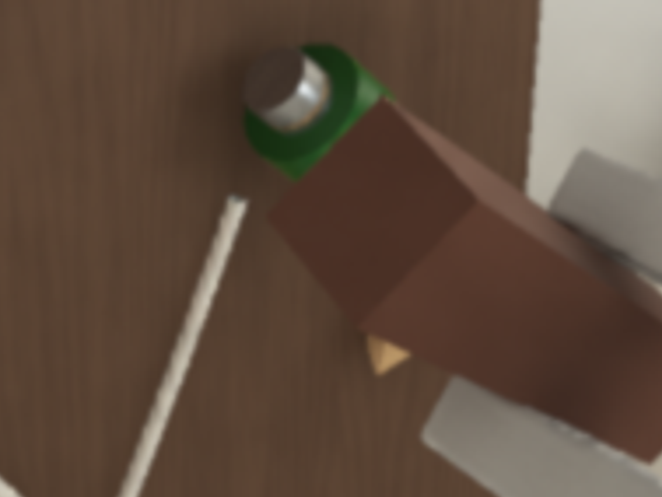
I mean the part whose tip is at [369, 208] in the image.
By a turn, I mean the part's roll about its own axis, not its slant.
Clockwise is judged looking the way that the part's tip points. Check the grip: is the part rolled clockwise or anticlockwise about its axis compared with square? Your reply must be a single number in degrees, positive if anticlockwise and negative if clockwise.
17
